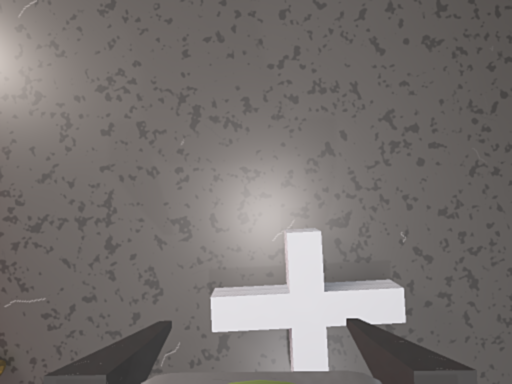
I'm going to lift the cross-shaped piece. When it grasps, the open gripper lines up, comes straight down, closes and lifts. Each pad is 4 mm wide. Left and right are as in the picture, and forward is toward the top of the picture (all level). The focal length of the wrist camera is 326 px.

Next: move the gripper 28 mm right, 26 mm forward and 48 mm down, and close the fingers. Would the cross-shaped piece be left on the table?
No
